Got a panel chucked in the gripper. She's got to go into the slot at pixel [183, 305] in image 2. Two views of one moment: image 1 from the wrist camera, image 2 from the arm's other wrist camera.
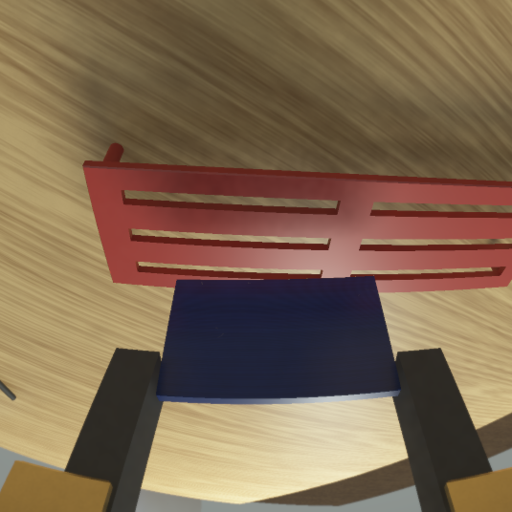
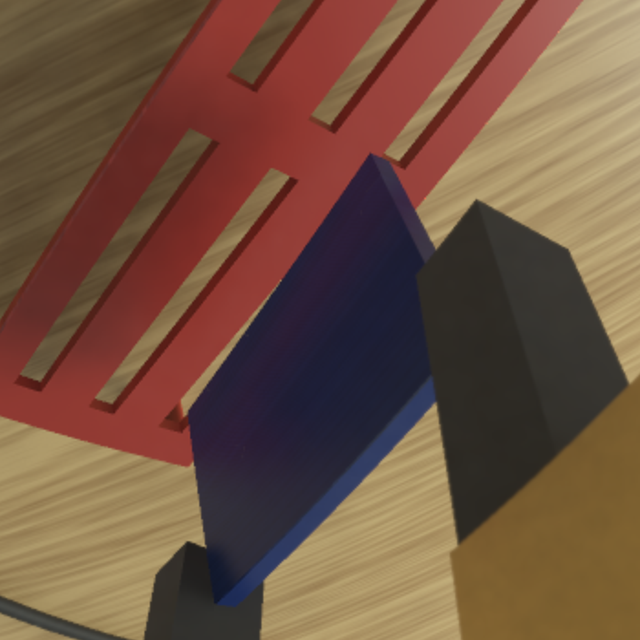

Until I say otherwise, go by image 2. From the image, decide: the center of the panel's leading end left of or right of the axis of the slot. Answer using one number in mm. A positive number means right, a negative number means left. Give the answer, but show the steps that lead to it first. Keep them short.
Leading end at (278, 299), slot at (183, 305)
Gap along the axis ≈ 10.2 mm
Pushed straight in, it lands at (265, 262)
Its miss has a component of 90.8 px right
Scale that way ≈ 5.5 px/mm
Offset = 90.8 / 5.5 = 16.5 mm
=> 16.5
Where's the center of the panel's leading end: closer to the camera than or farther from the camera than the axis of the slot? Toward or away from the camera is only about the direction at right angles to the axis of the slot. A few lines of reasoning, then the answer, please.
Image 2: leading end at (278, 299), slot at (183, 305)
Image 1: leading end at (275, 282), slot at (229, 240)
Let g be the gap along the axis, d the offset away from image 2's camera, and s the offset to the right in image 2
s ≈ 16.5 mm
In image 2 it looks 2.4 mm out along the axis: 0.69 g + 0.72 d - 0.06 s = 2.4
In image 1 it looks 15.6 mm across the axis (right is positive): -0.69 d + 0.73 s = 15.6
Solving: g = 10.3 mm, d = -5.2 mm
=> closer
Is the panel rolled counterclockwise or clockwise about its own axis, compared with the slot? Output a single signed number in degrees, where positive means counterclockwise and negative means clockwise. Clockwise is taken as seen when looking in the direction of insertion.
5
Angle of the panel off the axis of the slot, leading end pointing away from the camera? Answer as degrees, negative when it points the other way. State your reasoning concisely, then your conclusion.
If it were straight, the panel would be seen about 45° from end-on
It's seen about 43° from end-on
Its rear end leans 45 - 43 = 2° closer to the camera, so its leading end points farther from the camera
=> 2
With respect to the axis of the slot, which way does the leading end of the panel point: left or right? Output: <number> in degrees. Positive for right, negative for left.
4
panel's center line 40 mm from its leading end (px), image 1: (278, 394)
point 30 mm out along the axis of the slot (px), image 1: (224, 319)
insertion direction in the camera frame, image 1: [-0.04, -0.61, 0.79]
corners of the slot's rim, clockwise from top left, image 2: (271, 167), (298, 180), (113, 414), (87, 406)
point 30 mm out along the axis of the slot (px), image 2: (213, 432)
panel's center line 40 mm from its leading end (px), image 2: (329, 487)
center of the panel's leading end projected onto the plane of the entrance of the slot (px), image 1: (274, 258)
